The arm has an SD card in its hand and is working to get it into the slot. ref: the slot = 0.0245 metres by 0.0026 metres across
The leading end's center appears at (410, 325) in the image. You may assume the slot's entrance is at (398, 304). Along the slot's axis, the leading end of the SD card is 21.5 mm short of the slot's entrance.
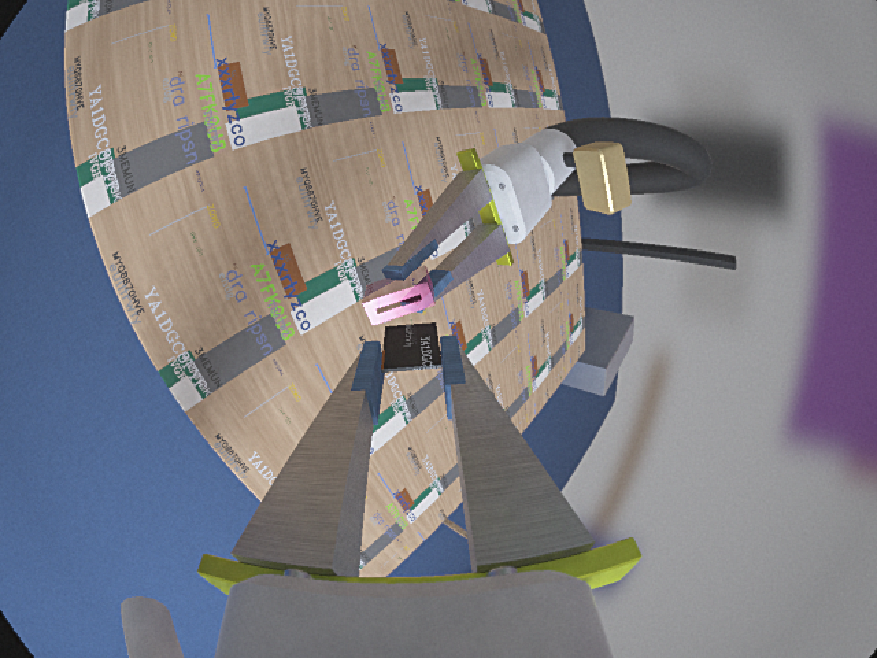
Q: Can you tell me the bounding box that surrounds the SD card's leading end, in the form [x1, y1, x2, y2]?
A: [385, 321, 436, 329]
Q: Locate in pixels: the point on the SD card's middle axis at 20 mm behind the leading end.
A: (411, 350)
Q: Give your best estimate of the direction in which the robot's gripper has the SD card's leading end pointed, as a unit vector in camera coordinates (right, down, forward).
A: [-0.11, -0.52, 0.85]
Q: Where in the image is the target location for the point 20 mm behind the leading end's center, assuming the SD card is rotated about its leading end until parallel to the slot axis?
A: (411, 350)
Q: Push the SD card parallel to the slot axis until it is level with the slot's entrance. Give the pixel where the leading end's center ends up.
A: (410, 304)
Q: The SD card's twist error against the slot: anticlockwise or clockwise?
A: The twist error is clockwise.
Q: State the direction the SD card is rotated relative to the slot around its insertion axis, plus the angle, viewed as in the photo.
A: clockwise, 15°
